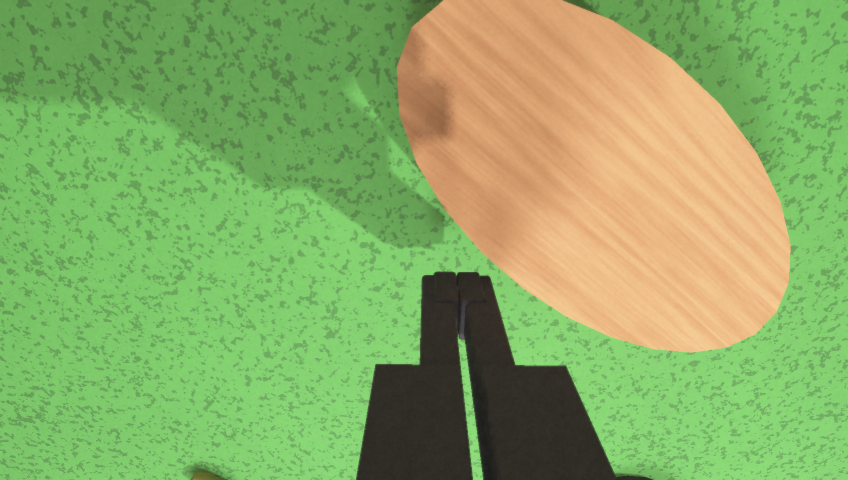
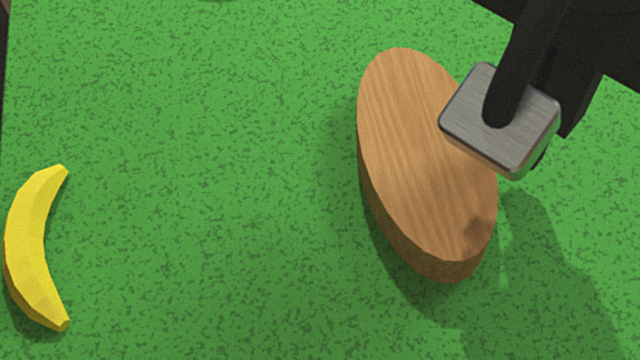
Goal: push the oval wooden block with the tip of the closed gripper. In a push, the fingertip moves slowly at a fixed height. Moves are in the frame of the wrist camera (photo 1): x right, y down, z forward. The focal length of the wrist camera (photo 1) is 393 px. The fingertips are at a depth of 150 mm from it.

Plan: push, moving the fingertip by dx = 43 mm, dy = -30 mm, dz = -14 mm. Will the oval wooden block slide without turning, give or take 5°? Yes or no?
Yes

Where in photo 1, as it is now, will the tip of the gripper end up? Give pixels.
(583, 210)

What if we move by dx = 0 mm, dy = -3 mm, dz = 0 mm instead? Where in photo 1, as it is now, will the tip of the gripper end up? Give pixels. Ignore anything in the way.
(455, 282)

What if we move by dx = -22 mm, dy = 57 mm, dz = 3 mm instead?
(398, 436)

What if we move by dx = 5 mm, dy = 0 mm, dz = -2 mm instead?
(469, 291)

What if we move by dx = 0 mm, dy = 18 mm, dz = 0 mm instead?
(455, 337)
